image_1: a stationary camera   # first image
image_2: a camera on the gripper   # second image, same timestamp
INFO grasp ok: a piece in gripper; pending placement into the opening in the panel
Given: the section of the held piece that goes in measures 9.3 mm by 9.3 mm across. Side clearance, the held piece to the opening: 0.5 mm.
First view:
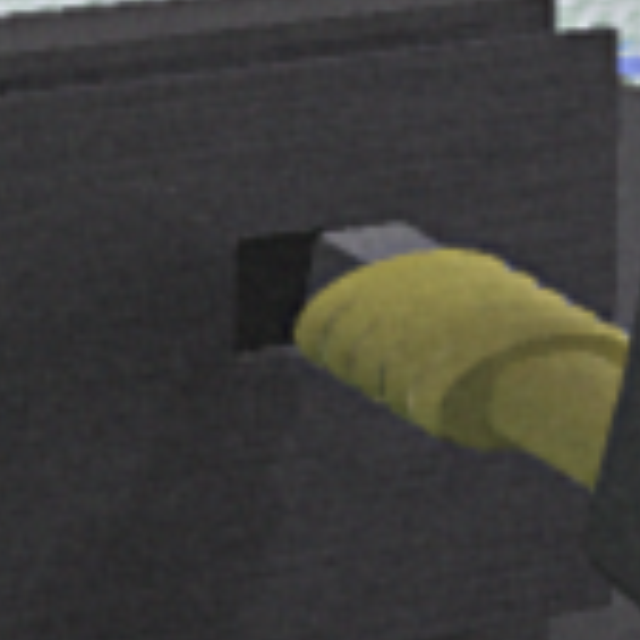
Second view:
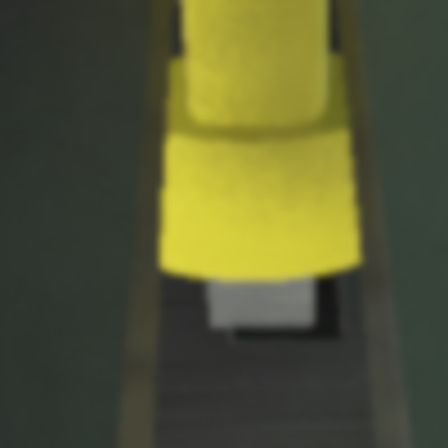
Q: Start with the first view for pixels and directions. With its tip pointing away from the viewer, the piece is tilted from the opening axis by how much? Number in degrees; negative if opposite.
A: -4
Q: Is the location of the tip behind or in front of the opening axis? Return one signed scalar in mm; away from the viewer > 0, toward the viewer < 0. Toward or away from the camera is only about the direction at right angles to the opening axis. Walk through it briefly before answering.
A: The first view: tip at (348, 276), opening at (284, 294)
The second view: tip at (261, 283), opening at (285, 285)
Let g be the gap along the axis, d the offset away from the first view's camera, and s the offset downward in the first view
s ≈ -2.8 mm
In the first view it looks 5.0 mm out along the axis: 0.65 g + 0.76 d = 5.0
In the second view it looks -2.2 mm across the axis (right is positive): -0.96 d + 0.27 s = -2.2
Solving: g = 5.9 mm, d = 1.5 mm
Final answer: 1.5
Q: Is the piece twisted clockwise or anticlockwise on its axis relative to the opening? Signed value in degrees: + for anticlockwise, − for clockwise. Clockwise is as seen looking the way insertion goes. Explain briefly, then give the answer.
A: Across its tip, its midline runs from (341, 324) to (356, 229)
Matched to the opening, that would run from (341, 324) to (356, 229)
So it's rolled about 0°
Final answer: 0
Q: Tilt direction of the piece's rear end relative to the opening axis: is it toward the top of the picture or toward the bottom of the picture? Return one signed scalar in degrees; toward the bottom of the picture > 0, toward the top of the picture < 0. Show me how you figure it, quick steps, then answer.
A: Tip at (348, 276)
30 mm back along its center line: (573, 409)
If it were straight, that would be at (580, 334)
The difference has a component of 75.1 px toward the bottom of the picture
At about 12.08 px/mm, that's 75.1 / 12.08 = 6.2 mm
Its rear end leans asin(6.2 / 30) = 12° that way, so its tip points toward the top of the picture
Final answer: 12
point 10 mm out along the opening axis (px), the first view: (358, 312)
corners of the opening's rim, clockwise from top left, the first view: (238, 241), (331, 228), (330, 345), (237, 359)
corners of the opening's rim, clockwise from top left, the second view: (231, 236), (336, 233), (342, 337), (231, 340)
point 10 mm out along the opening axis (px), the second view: (285, 241)
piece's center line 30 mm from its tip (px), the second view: (256, 62)
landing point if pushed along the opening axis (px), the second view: (262, 308)
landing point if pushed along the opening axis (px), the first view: (305, 266)
